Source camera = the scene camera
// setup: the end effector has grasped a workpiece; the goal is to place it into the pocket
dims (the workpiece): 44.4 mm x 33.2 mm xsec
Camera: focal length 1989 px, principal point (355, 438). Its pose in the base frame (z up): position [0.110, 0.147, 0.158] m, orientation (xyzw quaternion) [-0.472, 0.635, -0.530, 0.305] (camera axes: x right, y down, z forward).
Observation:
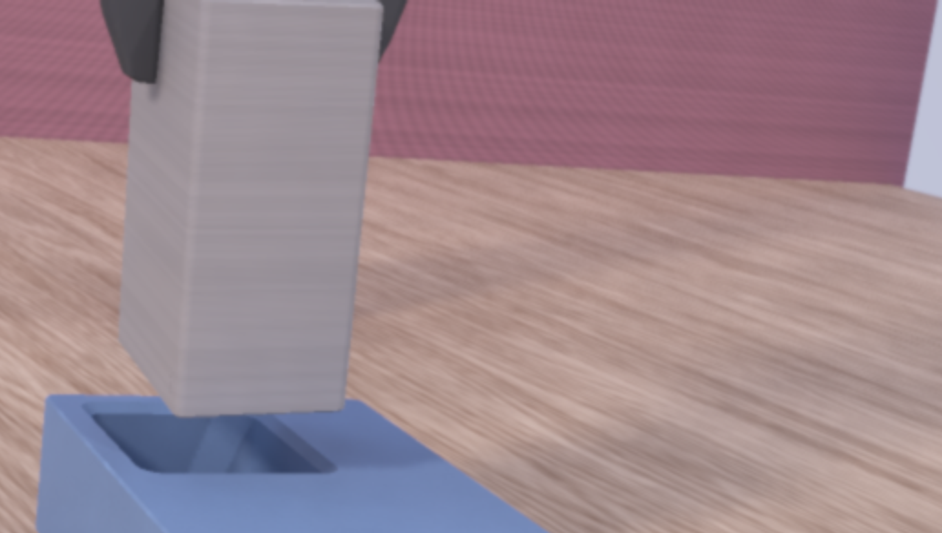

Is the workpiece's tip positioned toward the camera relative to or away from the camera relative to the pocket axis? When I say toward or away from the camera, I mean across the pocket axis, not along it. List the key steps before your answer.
Tip at (227, 375), pocket at (205, 436)
Gap along the axis ≈ 15.0 mm
Pushed straight in, it lands at (219, 449)
Its miss has a component of 12.2 px toward the camera
Scale that way ≈ 1.33 px/mm
Offset = 12.2 / 1.33 = 9.2 mm
=> toward

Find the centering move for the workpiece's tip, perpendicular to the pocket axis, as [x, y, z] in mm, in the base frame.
[9.7, -0.2, 0.0]

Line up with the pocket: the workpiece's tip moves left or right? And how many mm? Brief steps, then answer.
Tip at (227, 375), pocket at (205, 436)
Gap along the axis ≈ 15.0 mm
Pushed straight in, it lands at (219, 449)
Its miss has a component of 15.3 px right
Scale that way ≈ 5.09 px/mm
Offset = 15.3 / 5.09 = 3.0 mm
=> 3.0 mm left

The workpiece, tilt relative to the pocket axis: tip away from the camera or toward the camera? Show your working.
If it were straight, the workpiece would be seen about 77° from end-on
It's seen about 71° from end-on
Its upper end leans 77 - 71 = 6° toward the camera, so its tip points away from the camera
=> away

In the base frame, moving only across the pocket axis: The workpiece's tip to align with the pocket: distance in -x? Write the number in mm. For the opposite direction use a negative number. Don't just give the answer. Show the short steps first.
Move right ≈ -3.0 mm, along [-0.33, -0.94, 0.00]
Move away from the camera ≈ 9.2 mm, along [0.94, -0.33, 0.00]
x: -3.0 × -0.33 + 9.2 × 0.94 = 9.6 mm
=> -9.6

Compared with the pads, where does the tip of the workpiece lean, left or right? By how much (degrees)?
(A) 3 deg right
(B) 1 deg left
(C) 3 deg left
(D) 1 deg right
A

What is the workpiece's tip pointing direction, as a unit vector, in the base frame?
[0.09, -0.06, -0.99]

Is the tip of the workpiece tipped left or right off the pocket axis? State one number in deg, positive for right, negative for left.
1

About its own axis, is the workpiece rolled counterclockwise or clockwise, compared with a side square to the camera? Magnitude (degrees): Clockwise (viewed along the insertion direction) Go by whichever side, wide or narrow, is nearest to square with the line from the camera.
18 deg counterclockwise
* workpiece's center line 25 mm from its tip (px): (236, 250)
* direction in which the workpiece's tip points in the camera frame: [-0.09, 0.93, 0.35]
